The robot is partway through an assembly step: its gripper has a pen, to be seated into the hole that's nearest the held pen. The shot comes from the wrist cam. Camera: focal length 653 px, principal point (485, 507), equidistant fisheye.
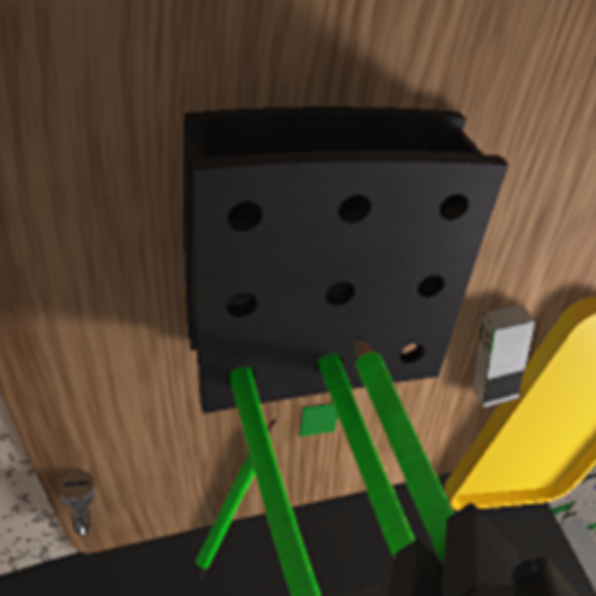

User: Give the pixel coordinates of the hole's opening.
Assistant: (340, 293)
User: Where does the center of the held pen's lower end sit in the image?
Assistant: (357, 336)
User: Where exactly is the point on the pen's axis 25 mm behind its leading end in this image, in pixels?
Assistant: (382, 392)
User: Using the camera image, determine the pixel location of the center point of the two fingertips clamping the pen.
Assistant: (456, 555)
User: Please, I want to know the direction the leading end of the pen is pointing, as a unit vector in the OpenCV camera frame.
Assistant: [-0.41, -0.81, 0.43]
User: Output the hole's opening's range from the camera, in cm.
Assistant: 22.6 cm
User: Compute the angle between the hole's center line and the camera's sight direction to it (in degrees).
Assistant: 42.3
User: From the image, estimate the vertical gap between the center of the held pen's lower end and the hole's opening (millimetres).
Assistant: 23
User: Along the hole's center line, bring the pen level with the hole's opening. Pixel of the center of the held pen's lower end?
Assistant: (338, 292)
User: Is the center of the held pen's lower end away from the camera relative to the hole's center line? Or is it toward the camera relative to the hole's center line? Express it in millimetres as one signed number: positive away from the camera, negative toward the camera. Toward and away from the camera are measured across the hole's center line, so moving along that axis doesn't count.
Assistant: -1
